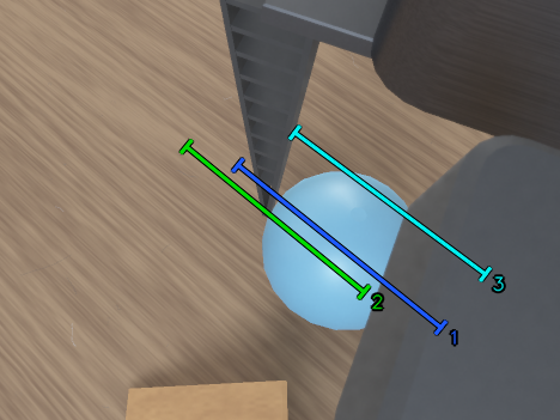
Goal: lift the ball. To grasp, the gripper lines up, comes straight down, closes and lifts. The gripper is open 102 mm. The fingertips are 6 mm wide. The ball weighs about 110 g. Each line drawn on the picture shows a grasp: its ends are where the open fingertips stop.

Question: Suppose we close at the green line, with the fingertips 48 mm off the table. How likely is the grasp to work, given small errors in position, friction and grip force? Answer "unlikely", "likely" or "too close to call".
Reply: unlikely
